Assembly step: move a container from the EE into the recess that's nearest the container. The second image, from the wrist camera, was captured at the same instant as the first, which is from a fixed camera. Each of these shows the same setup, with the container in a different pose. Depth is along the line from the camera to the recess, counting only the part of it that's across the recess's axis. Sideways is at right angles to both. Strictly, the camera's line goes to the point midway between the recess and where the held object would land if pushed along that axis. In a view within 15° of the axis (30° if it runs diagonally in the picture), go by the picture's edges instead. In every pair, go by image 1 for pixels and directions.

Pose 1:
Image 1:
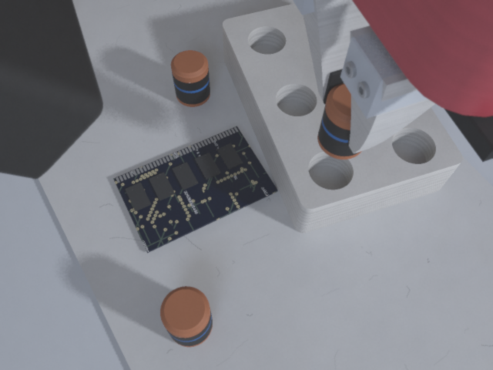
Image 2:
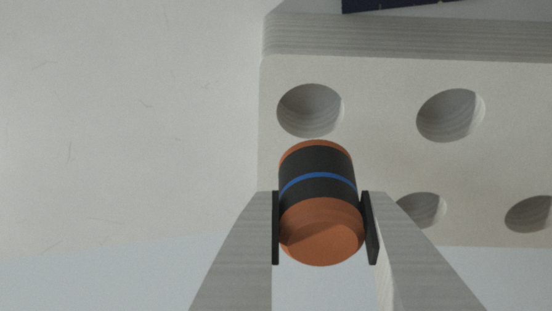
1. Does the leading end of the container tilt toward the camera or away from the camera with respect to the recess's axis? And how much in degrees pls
0°
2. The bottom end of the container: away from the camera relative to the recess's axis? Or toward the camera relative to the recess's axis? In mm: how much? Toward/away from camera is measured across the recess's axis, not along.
0.0 mm
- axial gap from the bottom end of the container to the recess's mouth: 25.1 mm

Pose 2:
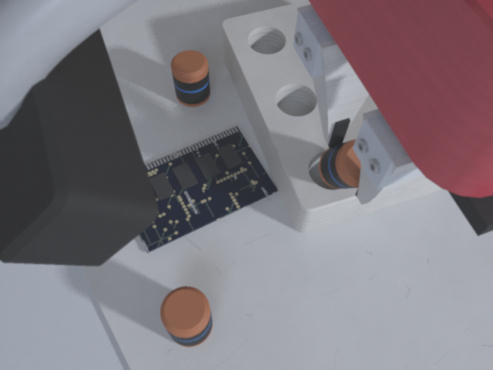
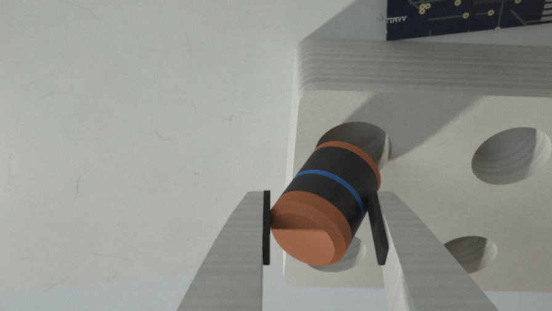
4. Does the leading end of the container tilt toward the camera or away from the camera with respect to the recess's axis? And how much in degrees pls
22° away
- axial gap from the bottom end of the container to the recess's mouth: 4.3 mm

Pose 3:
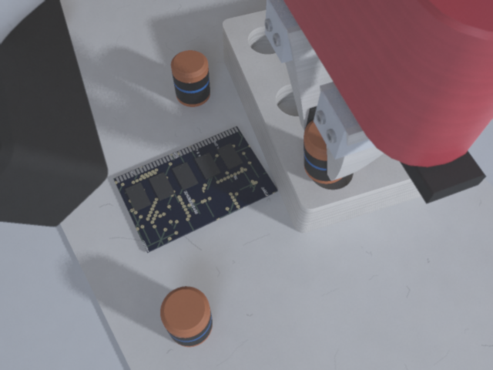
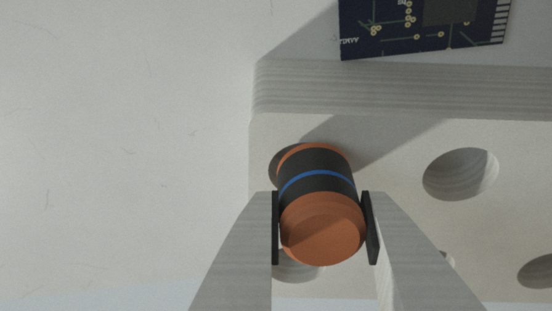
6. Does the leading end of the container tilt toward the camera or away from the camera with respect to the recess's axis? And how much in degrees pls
4° away
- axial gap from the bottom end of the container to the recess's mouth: 1.7 mm

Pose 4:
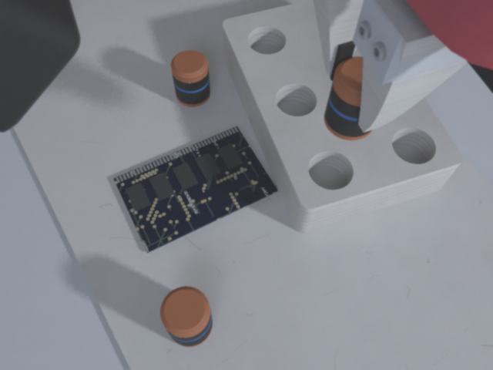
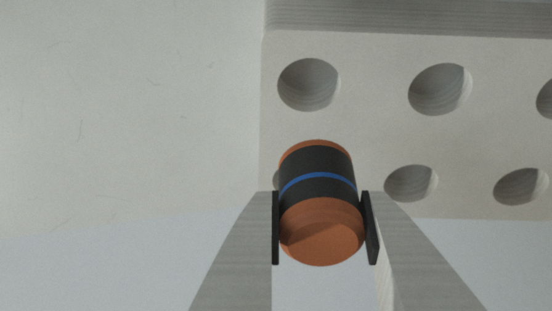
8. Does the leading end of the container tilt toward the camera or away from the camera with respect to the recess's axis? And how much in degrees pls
0°
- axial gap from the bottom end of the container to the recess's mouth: 40.1 mm

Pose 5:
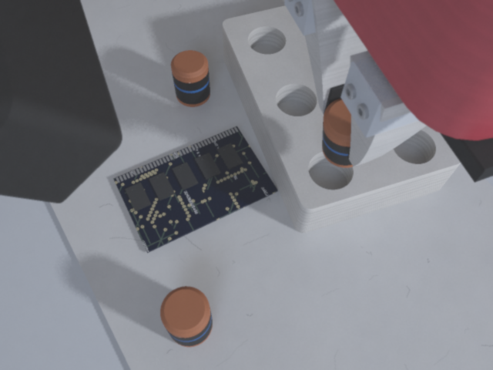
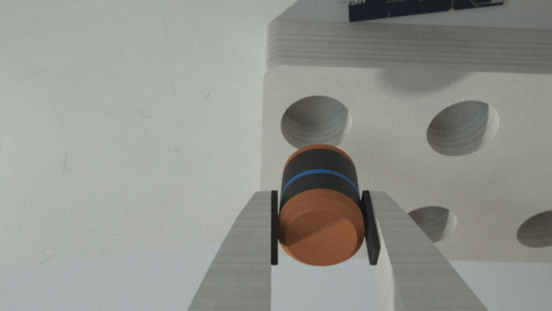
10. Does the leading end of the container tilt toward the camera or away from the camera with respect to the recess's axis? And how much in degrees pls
10° away
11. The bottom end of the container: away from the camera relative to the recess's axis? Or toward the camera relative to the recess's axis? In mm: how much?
2.8 mm away
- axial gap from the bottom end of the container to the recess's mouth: 17.3 mm

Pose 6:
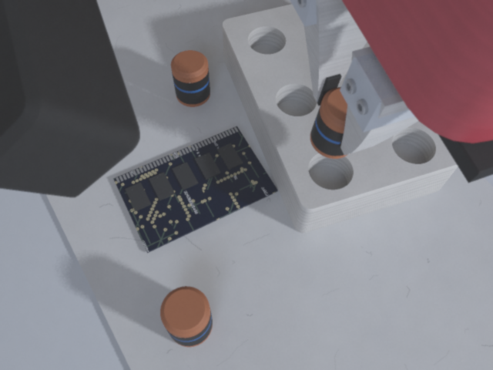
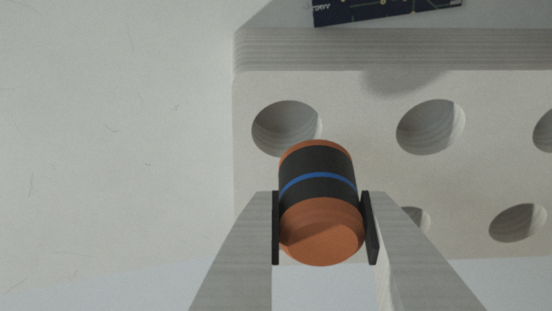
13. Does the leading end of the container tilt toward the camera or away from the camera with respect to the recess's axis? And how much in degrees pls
2° away
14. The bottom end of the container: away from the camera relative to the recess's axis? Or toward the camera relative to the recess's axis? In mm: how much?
5.4 mm away
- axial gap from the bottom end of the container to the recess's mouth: 16.1 mm
